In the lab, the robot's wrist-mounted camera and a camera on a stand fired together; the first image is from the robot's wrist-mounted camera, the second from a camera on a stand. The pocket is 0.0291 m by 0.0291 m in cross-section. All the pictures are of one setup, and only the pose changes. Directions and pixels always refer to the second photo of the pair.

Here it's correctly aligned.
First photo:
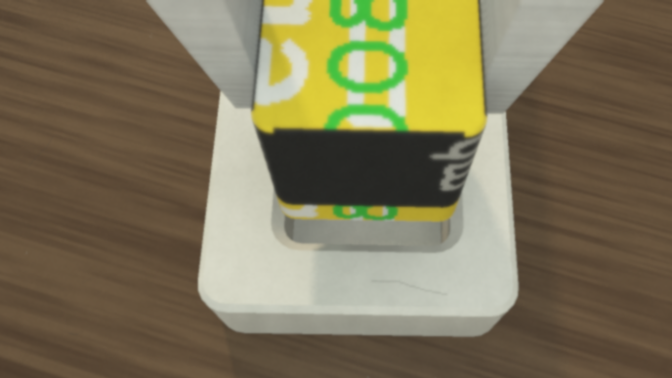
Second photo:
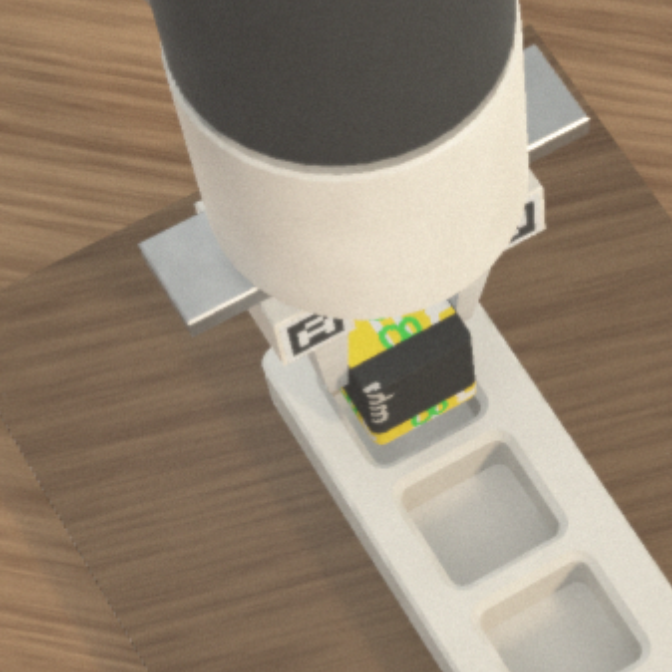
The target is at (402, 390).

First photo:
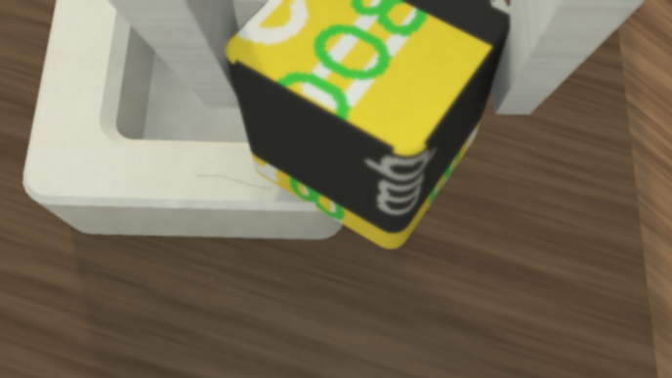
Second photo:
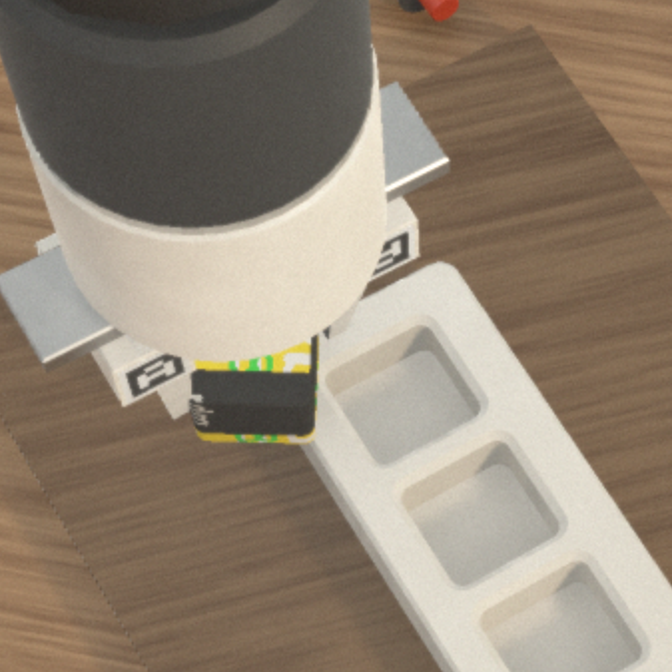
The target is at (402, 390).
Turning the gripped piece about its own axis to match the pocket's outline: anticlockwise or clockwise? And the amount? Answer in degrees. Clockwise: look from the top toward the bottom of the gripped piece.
Anticlockwise, 32°

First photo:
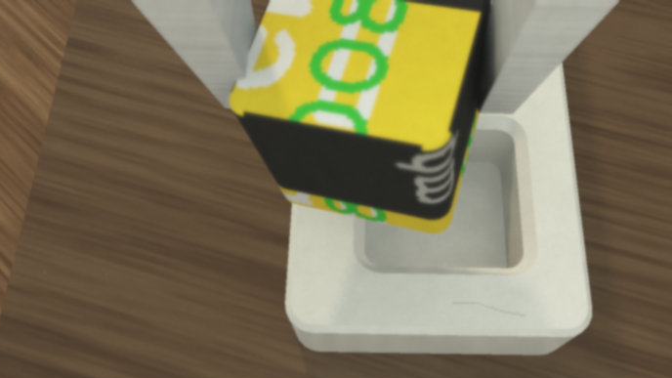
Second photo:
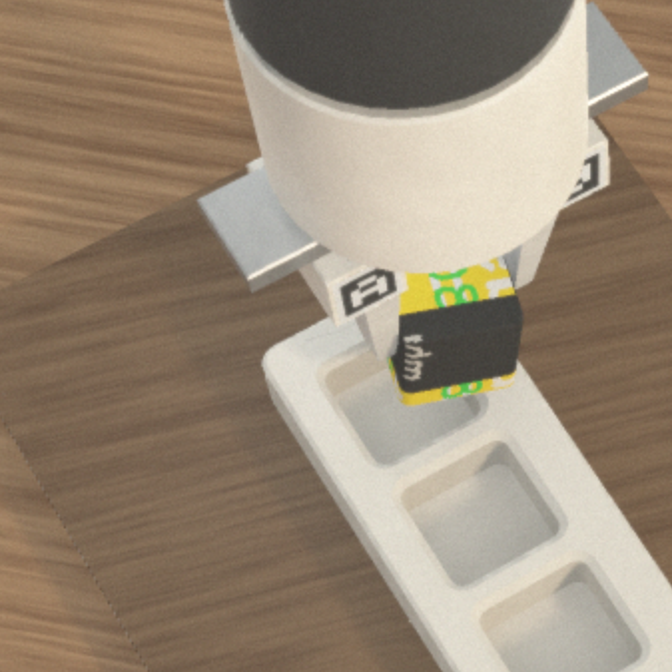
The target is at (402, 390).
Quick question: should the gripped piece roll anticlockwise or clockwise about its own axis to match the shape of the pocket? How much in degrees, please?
Anticlockwise, 15°

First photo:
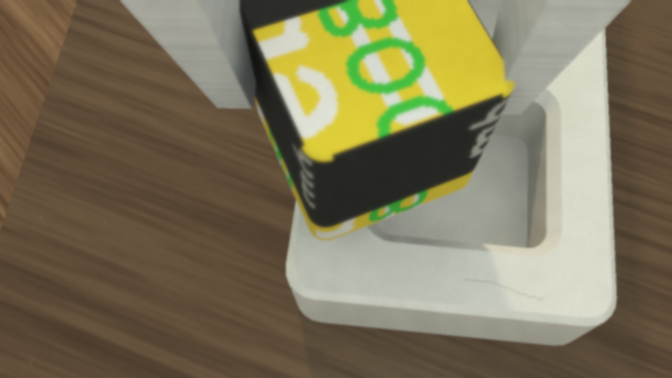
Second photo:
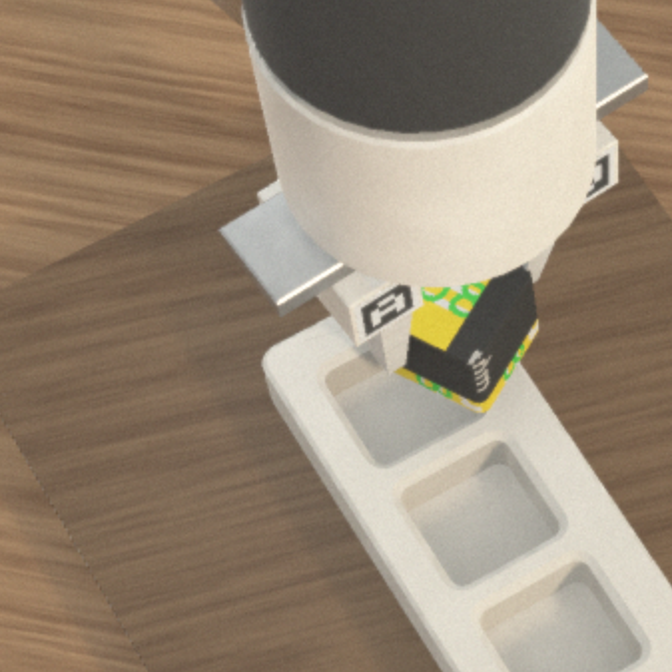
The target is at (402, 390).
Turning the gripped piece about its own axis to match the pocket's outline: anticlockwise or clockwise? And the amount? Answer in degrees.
Clockwise, 30°

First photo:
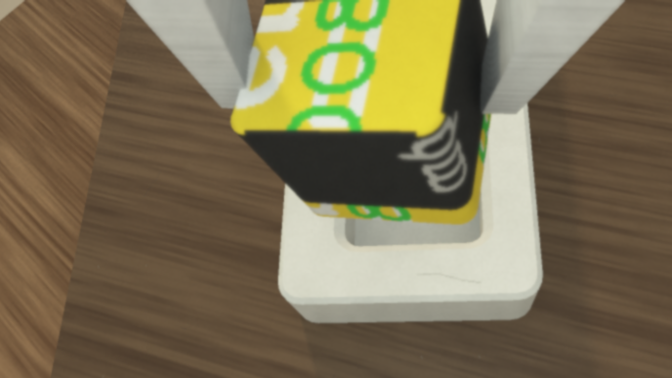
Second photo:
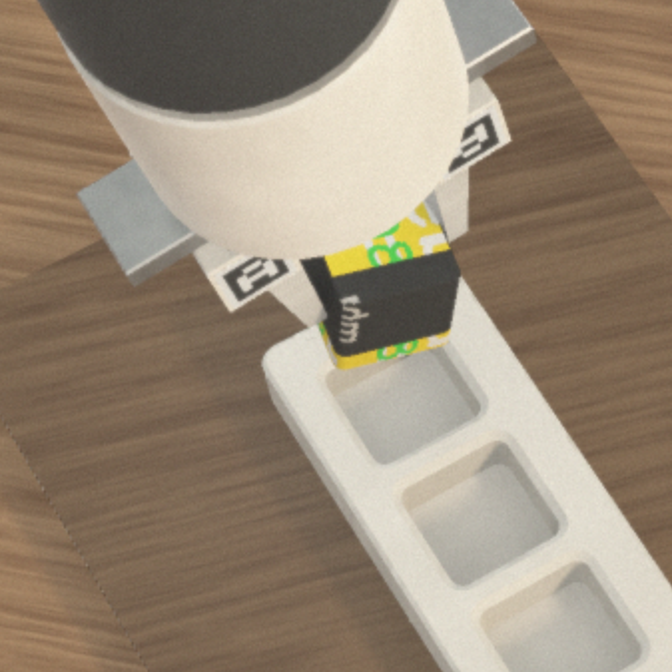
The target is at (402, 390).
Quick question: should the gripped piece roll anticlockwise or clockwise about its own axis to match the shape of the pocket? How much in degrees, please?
Anticlockwise, 10°
